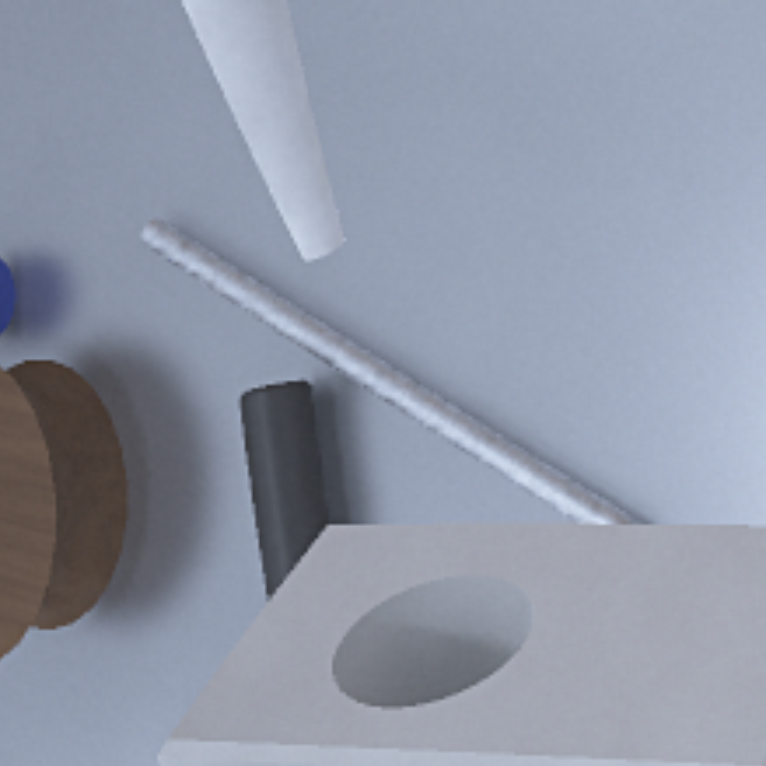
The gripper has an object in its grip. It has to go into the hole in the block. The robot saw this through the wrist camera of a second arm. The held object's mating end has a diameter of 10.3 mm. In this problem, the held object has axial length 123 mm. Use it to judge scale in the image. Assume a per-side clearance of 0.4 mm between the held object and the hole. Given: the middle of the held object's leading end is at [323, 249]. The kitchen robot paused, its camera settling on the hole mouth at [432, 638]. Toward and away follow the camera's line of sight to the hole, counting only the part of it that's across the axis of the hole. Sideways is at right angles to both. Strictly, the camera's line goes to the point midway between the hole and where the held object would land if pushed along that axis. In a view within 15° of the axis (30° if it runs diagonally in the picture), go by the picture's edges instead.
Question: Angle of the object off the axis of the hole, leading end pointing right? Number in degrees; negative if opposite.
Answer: 6.8
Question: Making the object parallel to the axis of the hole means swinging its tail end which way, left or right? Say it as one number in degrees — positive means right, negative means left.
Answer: 6.8
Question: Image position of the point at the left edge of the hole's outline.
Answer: [333, 676]
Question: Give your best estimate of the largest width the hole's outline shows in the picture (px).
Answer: 211 px
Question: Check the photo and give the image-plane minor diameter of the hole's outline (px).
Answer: 115 px
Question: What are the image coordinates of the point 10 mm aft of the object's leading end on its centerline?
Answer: [251, 46]
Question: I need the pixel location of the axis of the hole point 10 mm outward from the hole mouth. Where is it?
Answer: [380, 470]
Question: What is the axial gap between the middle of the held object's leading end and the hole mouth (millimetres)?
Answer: 22 mm
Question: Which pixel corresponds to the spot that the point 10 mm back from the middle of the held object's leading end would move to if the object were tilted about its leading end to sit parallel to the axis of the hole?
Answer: [278, 39]
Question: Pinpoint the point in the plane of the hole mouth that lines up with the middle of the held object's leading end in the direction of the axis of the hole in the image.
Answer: [432, 636]
